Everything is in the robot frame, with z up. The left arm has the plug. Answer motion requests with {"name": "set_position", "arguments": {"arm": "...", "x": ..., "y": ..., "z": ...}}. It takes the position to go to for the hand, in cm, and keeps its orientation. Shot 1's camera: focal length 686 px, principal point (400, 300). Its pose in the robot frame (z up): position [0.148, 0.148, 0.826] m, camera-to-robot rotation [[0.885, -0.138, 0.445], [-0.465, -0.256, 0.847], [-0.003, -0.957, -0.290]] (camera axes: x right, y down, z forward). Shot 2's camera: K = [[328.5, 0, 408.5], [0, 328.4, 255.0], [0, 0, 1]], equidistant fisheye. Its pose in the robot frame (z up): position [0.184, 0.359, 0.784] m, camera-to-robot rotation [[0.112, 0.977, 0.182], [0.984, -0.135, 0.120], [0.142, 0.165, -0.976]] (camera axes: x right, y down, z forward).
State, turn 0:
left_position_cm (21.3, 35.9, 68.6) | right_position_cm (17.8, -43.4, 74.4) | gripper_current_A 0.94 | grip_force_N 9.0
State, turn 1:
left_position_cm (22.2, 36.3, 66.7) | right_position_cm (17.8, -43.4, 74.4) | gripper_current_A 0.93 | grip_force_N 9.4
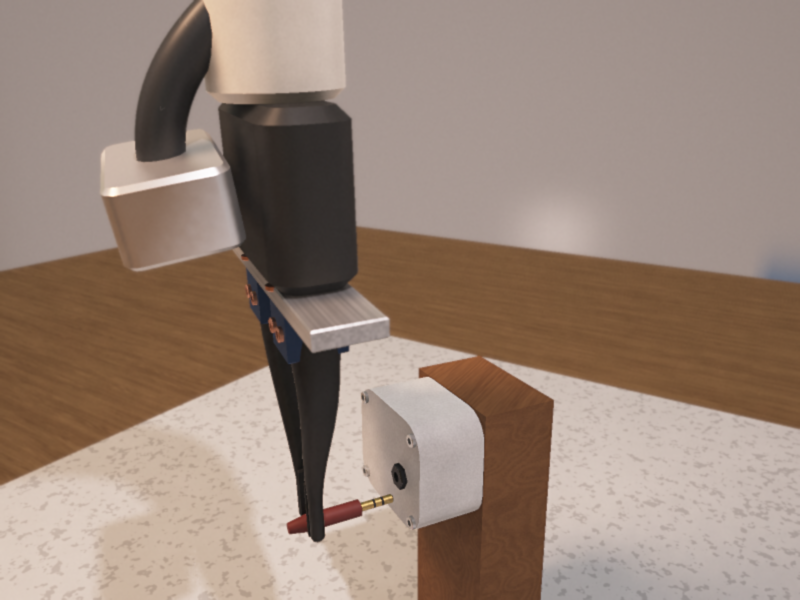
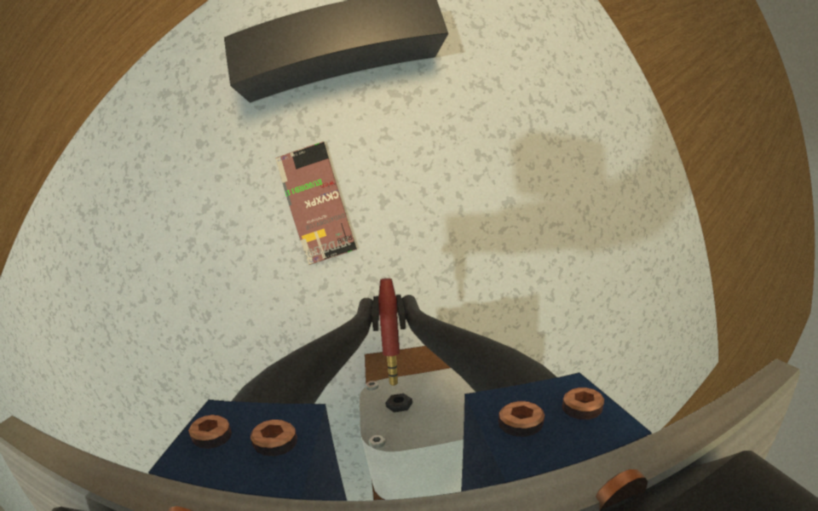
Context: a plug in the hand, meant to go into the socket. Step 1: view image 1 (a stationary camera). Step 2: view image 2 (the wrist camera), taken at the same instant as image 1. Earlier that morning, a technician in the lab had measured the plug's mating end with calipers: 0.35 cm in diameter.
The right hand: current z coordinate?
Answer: 74.4
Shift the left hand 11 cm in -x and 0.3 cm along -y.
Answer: {"name": "set_position", "arguments": {"arm": "left", "x": 11.2, "y": 36.0, "z": 66.7}}
